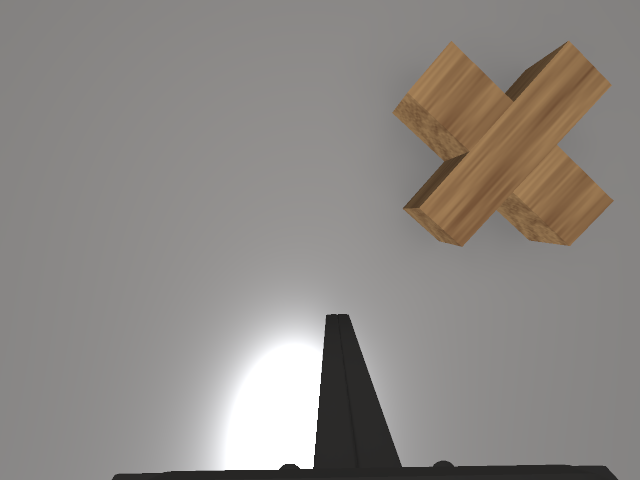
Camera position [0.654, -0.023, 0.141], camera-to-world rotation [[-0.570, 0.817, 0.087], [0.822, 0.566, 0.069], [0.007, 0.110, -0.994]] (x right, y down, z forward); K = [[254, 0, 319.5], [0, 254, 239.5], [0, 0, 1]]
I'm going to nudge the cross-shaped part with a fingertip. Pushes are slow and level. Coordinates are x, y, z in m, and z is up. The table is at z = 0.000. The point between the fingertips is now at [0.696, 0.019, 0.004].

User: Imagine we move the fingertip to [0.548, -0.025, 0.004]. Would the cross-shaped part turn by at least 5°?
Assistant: Yes.

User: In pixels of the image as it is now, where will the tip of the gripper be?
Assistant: [434, 35]
